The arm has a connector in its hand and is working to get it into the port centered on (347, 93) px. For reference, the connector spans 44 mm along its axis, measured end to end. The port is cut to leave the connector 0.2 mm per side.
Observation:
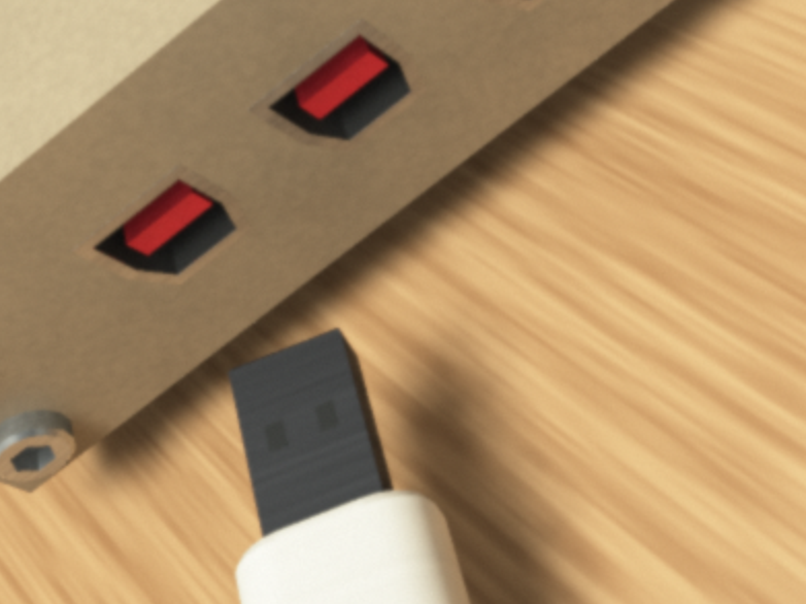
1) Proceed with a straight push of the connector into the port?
No. Tilt the connector's tail end 3 deg right and 6 deg towards the camera, pivoting on its tip. Twist it 21 deg counterclockwise, as seen from its tail end. Shift the connector 9.1 mm right and 11.6 mm towards the camera. Then slide it straight in.
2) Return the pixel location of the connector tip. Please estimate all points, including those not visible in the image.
[299, 369]
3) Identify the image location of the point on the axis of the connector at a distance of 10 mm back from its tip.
[333, 509]
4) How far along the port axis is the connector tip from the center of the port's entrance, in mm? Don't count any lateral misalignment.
11.7 mm
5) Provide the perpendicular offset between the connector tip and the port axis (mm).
14.8
